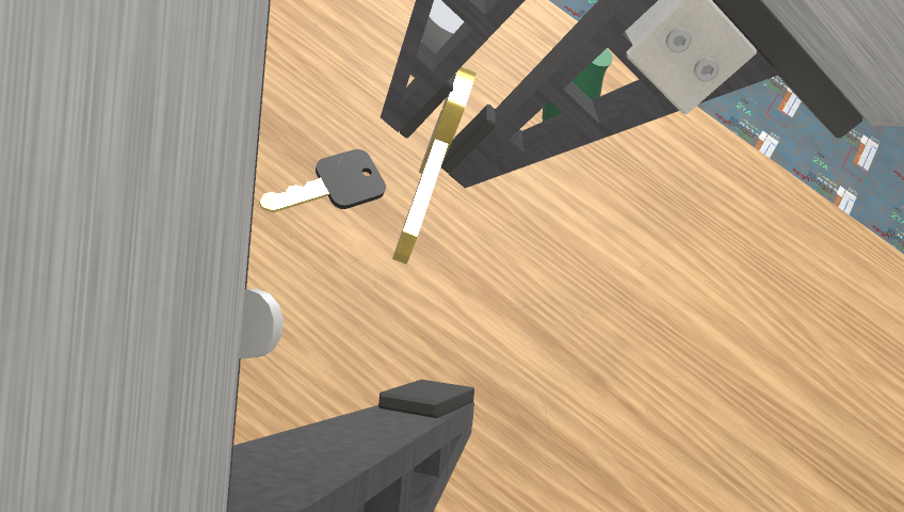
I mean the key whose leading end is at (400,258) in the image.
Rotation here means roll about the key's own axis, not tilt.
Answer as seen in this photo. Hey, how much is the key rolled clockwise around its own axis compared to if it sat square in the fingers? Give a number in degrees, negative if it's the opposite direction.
-21.1

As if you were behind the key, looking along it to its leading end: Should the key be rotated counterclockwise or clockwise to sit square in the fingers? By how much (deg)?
Counterclockwise, 21.1°

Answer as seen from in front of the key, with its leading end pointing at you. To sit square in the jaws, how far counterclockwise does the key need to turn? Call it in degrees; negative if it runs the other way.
-21.1

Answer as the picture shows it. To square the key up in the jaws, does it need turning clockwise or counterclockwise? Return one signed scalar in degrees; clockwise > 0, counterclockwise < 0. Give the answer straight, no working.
21.1
